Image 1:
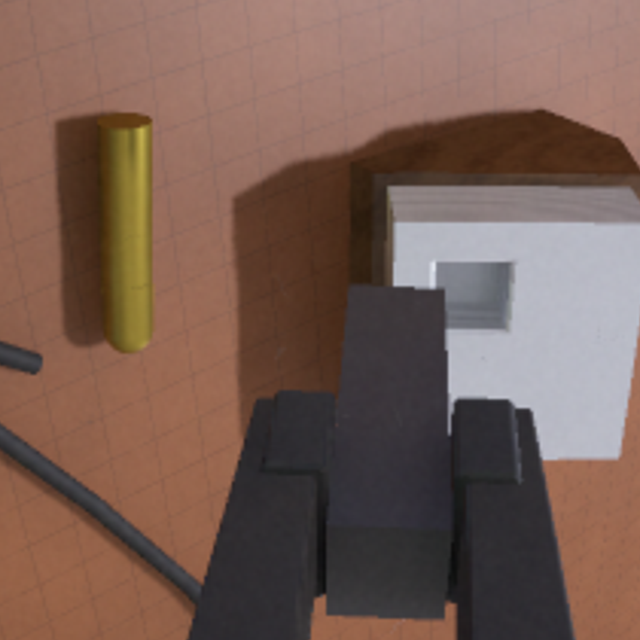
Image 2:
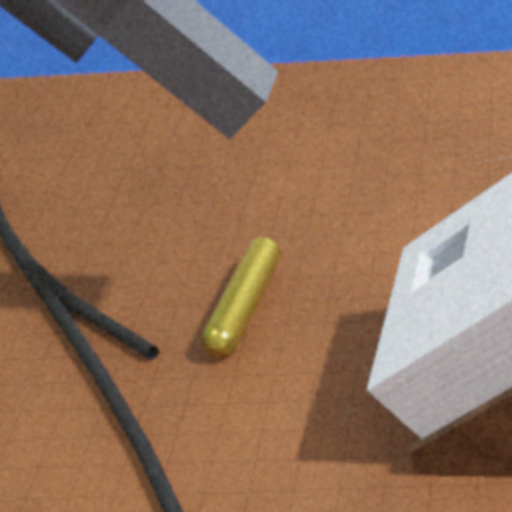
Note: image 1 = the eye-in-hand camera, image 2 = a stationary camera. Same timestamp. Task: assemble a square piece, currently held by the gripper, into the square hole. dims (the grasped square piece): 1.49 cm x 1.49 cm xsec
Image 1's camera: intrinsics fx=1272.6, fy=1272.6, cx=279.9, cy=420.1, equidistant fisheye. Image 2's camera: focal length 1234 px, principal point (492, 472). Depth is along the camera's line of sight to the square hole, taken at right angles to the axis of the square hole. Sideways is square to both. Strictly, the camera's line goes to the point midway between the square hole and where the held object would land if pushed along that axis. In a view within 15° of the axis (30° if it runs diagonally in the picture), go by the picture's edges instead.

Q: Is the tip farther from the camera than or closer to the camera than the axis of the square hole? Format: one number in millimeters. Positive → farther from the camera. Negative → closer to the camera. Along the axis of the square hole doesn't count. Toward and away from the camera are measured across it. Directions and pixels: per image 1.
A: -26.0
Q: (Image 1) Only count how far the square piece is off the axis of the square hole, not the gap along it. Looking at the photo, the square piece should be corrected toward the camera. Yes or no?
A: No
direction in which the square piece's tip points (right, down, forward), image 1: [0.09, -0.58, 0.81]
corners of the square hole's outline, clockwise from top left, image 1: (435, 264), (511, 264), (506, 330), (432, 331)
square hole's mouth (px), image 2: (441, 254)
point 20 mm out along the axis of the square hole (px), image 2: (385, 197)
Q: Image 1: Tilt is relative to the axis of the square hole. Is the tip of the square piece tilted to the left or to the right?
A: The tip is tilted to the right.
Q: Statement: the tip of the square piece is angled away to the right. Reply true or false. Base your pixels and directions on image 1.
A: true
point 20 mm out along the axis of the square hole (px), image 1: (485, 347)
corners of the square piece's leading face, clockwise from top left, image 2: (278, 71), (266, 102), (229, 140), (242, 108)
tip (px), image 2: (254, 105)
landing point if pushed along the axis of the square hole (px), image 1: (373, 200)
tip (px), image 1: (395, 327)
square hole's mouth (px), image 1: (471, 298)
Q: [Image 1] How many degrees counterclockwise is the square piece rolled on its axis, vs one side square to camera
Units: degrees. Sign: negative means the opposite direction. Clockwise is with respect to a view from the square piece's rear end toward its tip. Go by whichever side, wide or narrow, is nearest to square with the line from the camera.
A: -1
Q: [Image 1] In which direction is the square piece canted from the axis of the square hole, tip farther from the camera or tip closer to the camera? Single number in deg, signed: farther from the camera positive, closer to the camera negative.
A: -1
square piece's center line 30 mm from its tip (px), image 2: (151, 21)
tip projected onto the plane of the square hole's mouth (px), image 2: (394, 245)
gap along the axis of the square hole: 50.8 mm
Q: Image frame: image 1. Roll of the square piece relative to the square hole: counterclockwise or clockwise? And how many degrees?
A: 0°
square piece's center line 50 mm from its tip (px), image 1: (388, 532)
